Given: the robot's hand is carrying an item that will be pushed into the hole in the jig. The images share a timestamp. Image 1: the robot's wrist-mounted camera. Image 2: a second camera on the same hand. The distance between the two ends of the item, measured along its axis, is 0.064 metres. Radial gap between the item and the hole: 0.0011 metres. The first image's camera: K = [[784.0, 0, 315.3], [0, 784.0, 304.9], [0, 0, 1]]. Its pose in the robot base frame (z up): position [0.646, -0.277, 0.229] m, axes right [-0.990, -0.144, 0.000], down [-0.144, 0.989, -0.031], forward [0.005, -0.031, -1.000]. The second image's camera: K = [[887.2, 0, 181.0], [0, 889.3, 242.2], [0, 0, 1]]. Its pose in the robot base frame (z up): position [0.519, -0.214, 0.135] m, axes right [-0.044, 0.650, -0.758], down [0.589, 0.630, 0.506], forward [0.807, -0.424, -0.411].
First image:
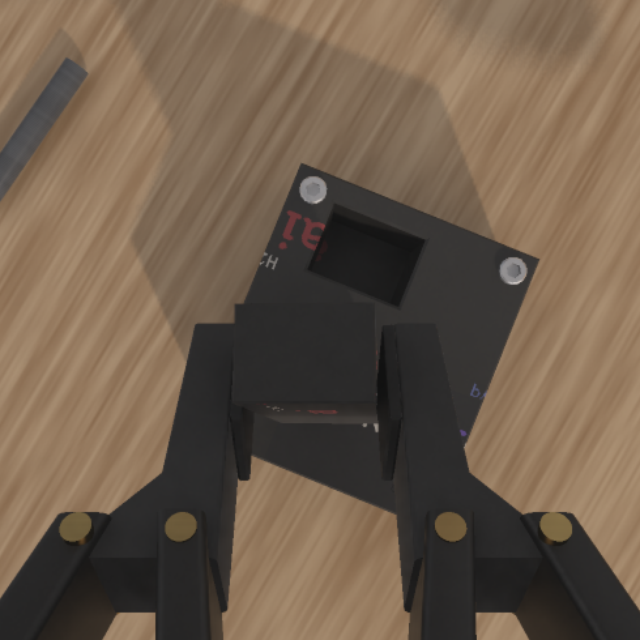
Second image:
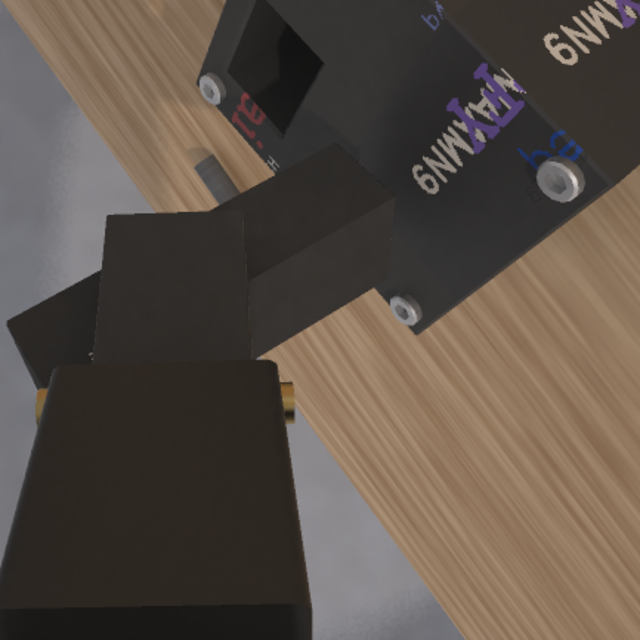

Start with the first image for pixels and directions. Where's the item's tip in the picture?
[330, 389]
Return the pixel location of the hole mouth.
[366, 254]
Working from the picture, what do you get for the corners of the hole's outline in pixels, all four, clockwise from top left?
[334, 202], [426, 239], [398, 306], [307, 269]
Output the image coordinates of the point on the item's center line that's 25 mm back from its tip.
[322, 378]
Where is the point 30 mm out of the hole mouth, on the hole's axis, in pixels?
[375, 240]
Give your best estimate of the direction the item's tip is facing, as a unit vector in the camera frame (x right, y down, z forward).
[0.08, 0.20, 0.98]
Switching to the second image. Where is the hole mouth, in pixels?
[269, 68]
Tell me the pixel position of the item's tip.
[363, 211]
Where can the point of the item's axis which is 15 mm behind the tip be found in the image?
[294, 251]
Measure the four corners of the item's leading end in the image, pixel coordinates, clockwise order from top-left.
[336, 141], [397, 195], [388, 278], [334, 225]
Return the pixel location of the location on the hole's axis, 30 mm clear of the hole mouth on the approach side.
[149, 140]
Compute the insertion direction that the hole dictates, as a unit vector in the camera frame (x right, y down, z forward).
[0.76, -0.51, 0.41]
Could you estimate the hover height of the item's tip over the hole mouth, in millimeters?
8.5
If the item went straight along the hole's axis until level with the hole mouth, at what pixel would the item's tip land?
[395, 188]
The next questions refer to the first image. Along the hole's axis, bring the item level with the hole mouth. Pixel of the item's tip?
[329, 386]
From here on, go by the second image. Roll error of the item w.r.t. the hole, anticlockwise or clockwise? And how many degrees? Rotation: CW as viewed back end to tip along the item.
22° anticlockwise
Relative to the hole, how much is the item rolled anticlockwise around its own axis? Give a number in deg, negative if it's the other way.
22
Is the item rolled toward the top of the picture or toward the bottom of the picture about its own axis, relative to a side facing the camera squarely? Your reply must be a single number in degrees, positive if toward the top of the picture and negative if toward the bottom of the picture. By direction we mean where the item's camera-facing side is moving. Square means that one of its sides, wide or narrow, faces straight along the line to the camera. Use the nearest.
33
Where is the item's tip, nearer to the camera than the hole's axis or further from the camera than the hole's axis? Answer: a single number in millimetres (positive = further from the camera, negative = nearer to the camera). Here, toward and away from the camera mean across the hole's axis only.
-12.4
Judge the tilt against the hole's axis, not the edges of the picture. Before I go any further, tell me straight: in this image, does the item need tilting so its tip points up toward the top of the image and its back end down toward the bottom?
Yes
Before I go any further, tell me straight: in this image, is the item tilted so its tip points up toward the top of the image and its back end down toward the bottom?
No
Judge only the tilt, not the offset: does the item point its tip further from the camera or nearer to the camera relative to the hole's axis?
Nearer
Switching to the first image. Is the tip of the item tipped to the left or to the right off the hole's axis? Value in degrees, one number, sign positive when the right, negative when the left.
5
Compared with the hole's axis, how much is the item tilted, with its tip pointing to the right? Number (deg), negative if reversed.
5
